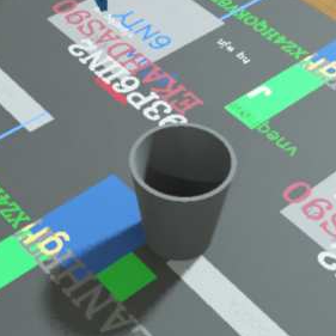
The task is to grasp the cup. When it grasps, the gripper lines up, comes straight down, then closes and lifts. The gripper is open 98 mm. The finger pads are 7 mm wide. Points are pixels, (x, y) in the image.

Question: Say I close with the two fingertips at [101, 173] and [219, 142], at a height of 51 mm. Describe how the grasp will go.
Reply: It slips out as the fingers close.
